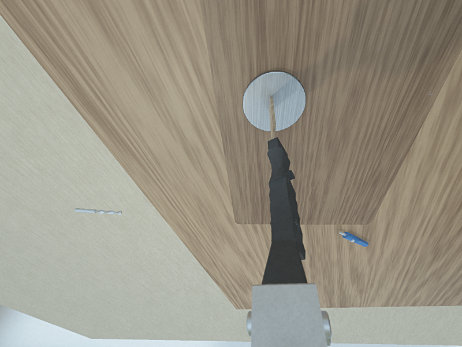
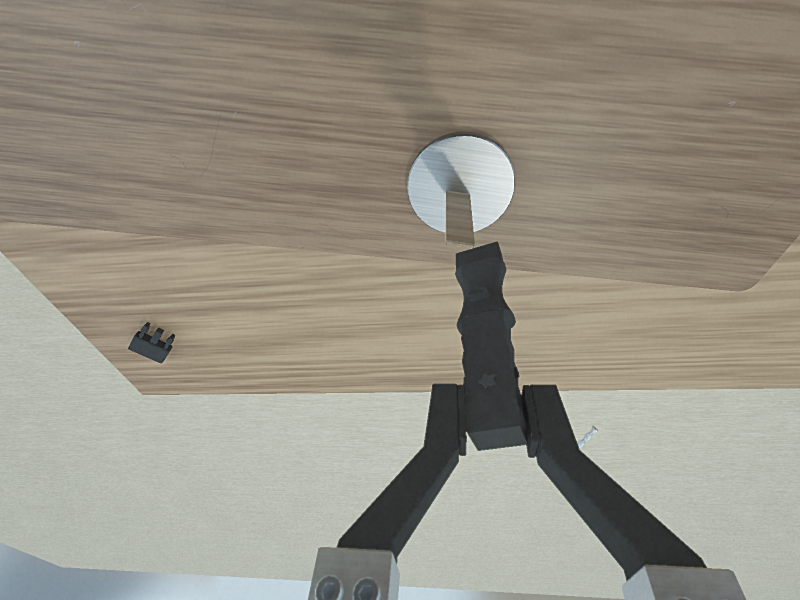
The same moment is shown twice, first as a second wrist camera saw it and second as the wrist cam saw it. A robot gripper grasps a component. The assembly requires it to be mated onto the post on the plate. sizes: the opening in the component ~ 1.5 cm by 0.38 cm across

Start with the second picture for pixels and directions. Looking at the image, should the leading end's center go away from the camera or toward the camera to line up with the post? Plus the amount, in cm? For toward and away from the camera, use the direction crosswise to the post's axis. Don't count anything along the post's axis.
away, 0.1 cm
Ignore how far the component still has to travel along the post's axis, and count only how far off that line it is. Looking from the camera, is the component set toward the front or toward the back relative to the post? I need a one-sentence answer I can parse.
It is set toward the front.
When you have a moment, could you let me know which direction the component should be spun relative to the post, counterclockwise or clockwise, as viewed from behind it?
Clockwise
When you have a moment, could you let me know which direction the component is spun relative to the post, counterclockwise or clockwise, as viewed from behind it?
Counterclockwise
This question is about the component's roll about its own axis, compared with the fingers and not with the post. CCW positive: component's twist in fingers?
+18°
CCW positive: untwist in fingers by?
-18°
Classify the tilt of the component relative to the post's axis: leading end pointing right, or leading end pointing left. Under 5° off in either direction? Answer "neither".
neither
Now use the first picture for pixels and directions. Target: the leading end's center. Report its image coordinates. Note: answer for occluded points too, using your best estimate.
[277, 148]
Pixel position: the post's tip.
[273, 132]
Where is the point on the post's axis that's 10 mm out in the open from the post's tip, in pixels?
[274, 139]
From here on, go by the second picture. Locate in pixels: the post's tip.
[460, 245]
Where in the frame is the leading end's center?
[478, 254]
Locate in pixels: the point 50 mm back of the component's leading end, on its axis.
[487, 335]
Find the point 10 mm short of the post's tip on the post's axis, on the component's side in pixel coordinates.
[460, 257]
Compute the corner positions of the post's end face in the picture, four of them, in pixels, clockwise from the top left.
[446, 241], [474, 245], [473, 249], [445, 245]
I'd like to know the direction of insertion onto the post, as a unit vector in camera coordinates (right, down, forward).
[0.07, -0.68, 0.73]
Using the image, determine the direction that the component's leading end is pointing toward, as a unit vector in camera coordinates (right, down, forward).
[0.07, -0.68, 0.73]
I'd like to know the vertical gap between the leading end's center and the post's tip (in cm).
1.0 cm
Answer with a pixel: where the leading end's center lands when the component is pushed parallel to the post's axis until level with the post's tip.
[477, 241]
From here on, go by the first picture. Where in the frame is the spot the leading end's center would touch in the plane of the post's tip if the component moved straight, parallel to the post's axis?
[277, 140]
